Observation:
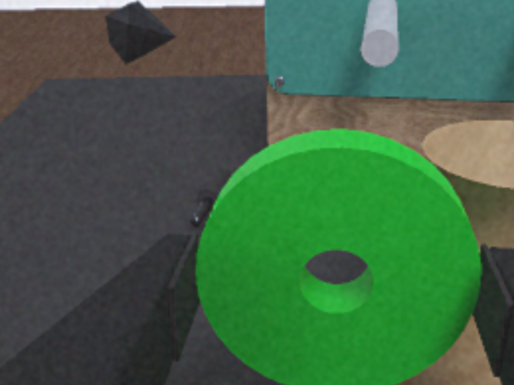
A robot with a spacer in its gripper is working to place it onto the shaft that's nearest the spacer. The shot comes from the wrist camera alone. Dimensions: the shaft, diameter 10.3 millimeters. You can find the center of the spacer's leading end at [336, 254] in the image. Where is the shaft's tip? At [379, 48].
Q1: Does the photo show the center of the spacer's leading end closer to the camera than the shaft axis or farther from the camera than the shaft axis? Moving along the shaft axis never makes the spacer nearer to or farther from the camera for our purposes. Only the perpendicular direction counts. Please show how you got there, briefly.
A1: Leading end at [336, 254], shaft at [379, 48]
Gap along the axis ≈ 83.1 mm
Pushed straight on, it lands at [357, 107]
Its miss has a component of 60.5 px farther from the camera
Scale that way ≈ 3.44 px/mm
Offset = 60.5 / 3.44 = 17.6 mm
Answer: Farther
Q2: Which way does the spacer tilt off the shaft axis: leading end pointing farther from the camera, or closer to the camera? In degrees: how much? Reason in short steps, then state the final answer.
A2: Leading end at [336, 254]
10 mm back along its center line: [336, 283]
If it were straight, that would be at [331, 286]
The difference has a component of 3.0 px closer to the camera
At about 5.03 px/mm, that's 3.0 / 5.03 = 0.6 mm
Its back end leans asin(0.6 / 10) = 3° that way, so its leading end points farther from the camera
Answer: Farther, 3 degrees
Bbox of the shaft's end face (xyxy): [361, 29, 398, 66]
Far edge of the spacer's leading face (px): [326, 360]
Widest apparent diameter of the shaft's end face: 38 px
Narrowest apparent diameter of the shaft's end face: 36 px
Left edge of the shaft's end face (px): [361, 46]
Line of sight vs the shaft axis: 13 degrees
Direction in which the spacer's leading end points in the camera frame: [0.06, -0.42, 0.91]
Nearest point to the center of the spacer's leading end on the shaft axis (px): [371, 167]
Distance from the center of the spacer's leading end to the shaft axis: 18.1 mm
